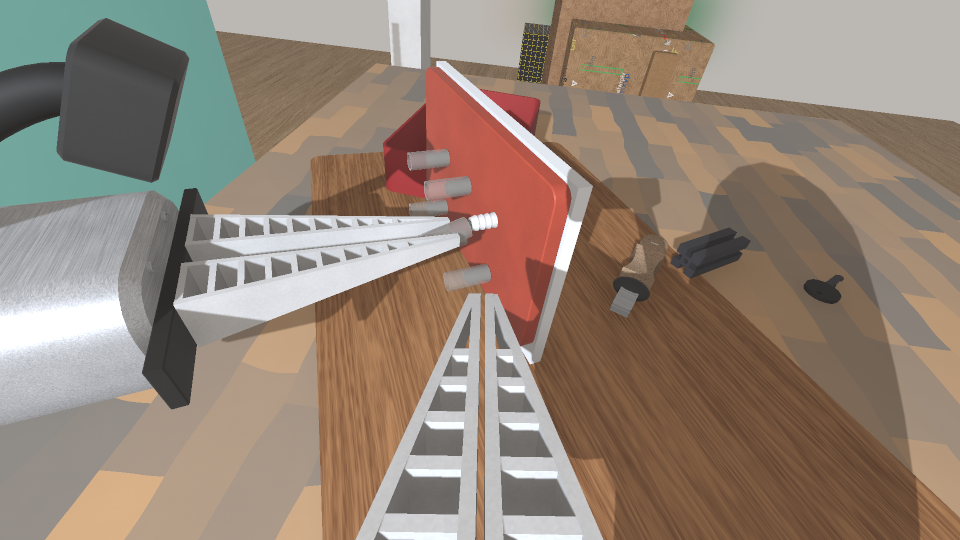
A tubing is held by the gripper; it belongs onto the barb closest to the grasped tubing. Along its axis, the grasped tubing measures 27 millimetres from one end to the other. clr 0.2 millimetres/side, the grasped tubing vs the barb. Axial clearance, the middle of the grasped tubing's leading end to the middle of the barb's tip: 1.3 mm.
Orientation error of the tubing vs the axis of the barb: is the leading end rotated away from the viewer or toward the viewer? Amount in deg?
Toward, 3°
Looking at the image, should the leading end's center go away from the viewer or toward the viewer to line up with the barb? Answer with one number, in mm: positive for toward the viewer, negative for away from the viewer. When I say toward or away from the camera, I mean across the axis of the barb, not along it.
0.9
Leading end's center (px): (467,226)
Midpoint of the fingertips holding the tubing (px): (453,231)
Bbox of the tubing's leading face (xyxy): [463, 216, 472, 236]
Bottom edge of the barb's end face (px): (471,230)
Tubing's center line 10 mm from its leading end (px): (451,233)
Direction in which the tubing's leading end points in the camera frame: [0.88, -0.40, 0.27]
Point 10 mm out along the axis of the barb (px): (452,226)
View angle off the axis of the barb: 70°
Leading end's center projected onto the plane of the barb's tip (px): (470,226)
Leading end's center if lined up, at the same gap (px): (468,224)
